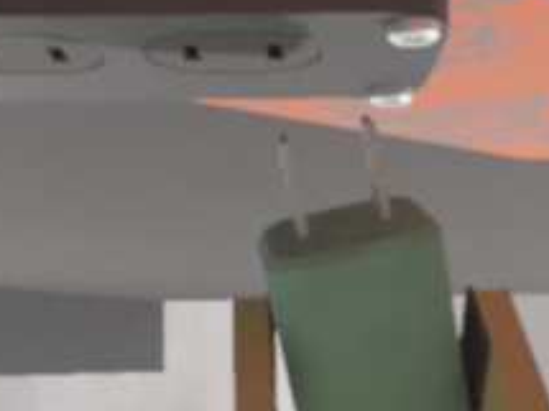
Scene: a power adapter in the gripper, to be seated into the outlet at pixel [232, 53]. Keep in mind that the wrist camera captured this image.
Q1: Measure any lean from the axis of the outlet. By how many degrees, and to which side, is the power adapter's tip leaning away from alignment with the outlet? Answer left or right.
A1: 12 degrees, left
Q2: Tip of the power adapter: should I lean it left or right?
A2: Right.
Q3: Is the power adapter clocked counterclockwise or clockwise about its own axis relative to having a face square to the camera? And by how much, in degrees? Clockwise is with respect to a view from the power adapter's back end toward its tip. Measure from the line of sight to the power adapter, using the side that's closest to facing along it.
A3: 5° clockwise
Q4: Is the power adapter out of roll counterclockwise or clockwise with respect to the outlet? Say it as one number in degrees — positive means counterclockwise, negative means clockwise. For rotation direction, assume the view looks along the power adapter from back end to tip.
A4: -3
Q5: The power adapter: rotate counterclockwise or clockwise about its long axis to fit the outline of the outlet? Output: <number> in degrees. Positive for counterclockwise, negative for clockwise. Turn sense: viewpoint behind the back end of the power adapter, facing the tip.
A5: 3
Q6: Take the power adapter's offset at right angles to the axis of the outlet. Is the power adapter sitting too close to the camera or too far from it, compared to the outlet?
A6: Too close
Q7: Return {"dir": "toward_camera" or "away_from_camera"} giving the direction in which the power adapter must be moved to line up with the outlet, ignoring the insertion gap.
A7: {"dir": "away_from_camera"}
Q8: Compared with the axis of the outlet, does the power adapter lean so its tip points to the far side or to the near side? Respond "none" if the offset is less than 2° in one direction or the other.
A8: Near side
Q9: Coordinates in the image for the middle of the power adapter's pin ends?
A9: [324, 127]
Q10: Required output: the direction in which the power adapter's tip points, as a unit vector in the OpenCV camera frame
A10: [-0.21, -0.92, -0.33]
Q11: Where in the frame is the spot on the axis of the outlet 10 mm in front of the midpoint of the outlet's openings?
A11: [232, 119]
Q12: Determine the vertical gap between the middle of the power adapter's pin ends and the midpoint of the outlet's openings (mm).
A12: 12
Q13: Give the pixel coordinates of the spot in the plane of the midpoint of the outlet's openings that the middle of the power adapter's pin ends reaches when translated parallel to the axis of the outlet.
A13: [325, 48]
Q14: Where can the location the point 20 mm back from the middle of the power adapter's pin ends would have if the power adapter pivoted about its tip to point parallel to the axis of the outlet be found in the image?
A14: [324, 262]
